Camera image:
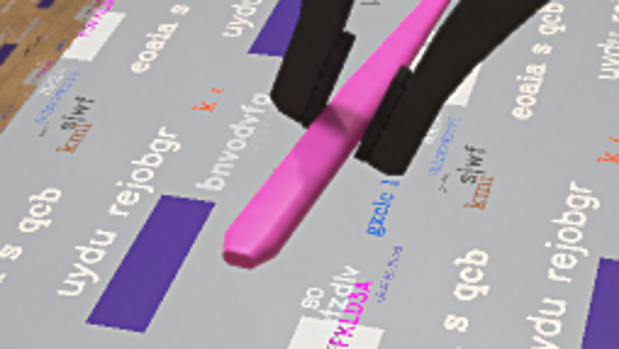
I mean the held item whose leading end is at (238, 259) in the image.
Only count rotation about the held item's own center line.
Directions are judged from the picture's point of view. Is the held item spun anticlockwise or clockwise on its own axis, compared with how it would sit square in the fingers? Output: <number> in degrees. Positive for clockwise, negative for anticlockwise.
-25.1
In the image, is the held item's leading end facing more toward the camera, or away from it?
toward
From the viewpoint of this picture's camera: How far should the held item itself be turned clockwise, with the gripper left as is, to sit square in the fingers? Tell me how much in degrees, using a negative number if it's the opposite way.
+25.1
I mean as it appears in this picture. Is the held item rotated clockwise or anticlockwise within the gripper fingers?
anticlockwise
